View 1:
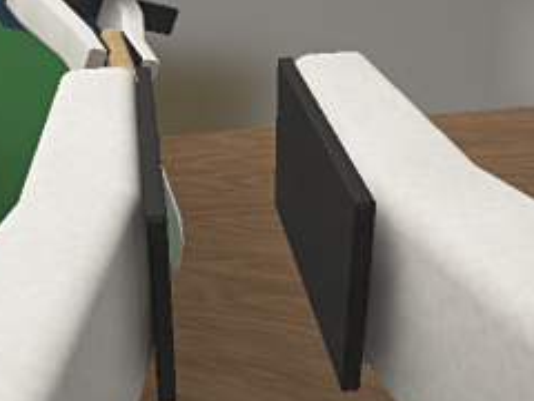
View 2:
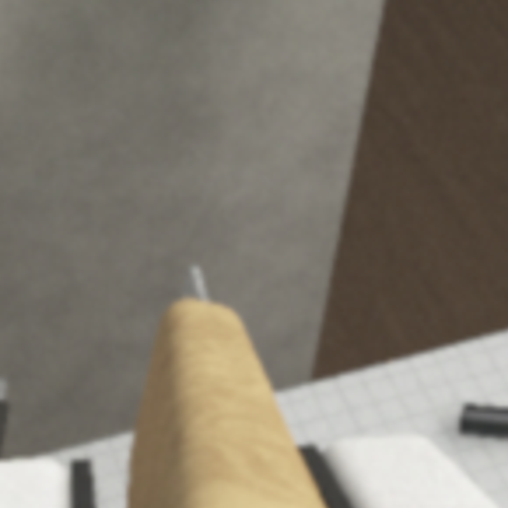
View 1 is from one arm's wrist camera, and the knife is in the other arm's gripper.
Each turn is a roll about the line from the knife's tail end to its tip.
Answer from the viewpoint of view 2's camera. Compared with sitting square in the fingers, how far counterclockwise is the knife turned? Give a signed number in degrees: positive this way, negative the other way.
-15
